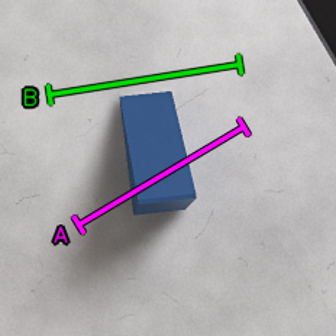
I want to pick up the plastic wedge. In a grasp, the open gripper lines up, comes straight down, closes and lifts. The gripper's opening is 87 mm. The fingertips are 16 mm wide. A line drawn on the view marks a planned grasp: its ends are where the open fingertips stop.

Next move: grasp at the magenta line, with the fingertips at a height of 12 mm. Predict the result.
It's held firmly, and lifts cleanly.
